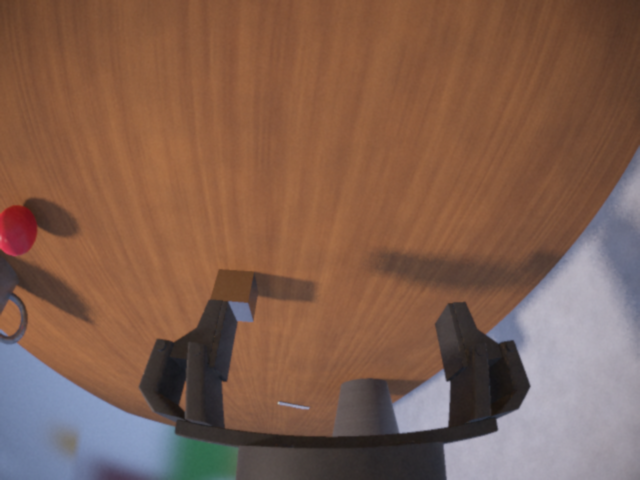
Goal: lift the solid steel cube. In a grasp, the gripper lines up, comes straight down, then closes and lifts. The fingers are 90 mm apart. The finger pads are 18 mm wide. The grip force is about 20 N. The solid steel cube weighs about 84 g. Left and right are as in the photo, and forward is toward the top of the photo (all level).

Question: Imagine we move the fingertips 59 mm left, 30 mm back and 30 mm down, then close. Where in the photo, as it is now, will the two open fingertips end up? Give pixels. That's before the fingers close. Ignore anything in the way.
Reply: [166, 287] and [310, 295]

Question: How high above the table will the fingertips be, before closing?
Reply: 13 mm

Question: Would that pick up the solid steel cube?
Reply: Yes.

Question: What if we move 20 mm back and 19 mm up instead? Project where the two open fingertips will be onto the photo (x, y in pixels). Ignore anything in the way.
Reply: [237, 369] and [433, 369]

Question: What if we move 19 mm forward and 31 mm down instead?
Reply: [238, 230] and [436, 233]

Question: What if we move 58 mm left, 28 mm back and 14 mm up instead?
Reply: [143, 350] and [308, 369]

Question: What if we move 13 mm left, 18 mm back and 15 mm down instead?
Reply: [223, 302] and [400, 306]
